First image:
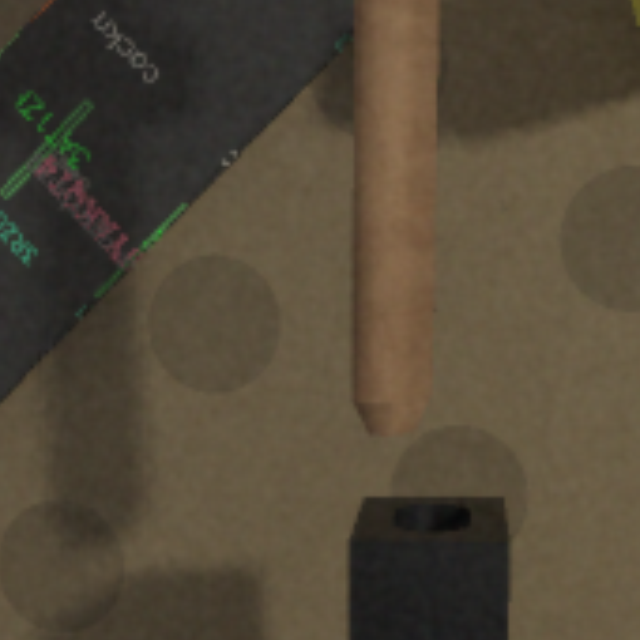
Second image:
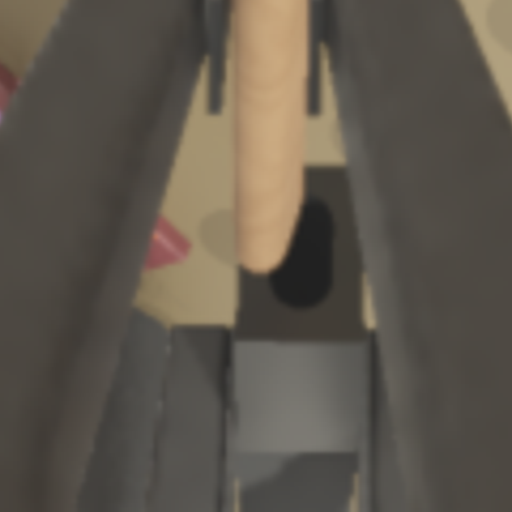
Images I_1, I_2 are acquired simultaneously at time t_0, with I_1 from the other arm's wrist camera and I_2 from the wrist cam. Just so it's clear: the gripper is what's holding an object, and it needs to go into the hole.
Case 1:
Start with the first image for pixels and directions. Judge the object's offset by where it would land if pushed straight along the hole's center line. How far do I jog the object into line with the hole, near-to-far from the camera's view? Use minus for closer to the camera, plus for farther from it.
+3.1 mm
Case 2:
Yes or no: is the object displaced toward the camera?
Yes
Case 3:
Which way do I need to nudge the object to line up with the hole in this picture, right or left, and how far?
Right, 4.7 mm
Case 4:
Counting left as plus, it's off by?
4.7 mm
